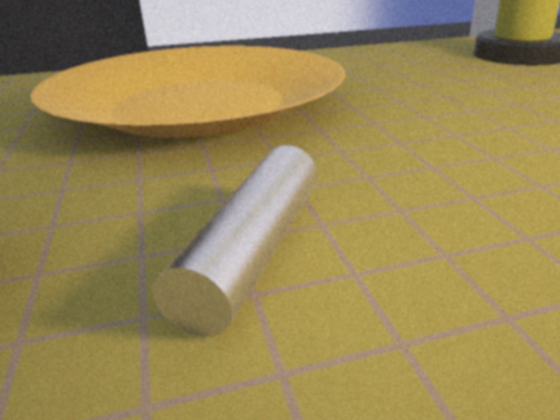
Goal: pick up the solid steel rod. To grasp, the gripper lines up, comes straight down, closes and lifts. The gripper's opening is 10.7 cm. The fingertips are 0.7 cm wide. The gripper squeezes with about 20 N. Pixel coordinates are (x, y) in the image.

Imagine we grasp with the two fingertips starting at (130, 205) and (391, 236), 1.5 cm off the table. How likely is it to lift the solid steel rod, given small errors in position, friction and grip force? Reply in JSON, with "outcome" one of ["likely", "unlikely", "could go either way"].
{"outcome": "could go either way"}
